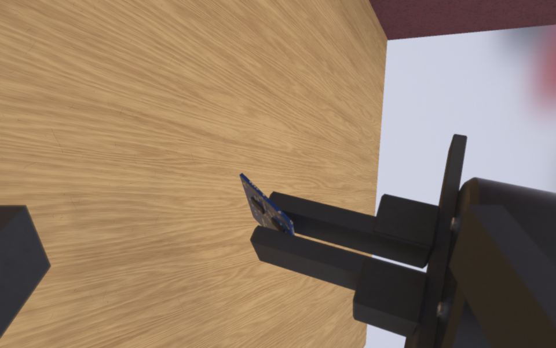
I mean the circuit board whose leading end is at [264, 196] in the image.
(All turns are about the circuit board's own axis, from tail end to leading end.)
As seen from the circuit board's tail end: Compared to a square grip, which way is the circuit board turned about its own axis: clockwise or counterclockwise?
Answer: Counterclockwise
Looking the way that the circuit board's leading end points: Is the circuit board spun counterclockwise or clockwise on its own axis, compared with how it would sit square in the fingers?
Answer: Counterclockwise
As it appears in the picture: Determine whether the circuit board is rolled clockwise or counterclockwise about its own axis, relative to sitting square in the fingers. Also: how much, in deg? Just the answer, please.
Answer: 28° clockwise
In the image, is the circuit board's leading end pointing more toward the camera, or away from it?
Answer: Toward
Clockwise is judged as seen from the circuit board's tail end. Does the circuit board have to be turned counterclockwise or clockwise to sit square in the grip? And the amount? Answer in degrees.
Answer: 28° clockwise
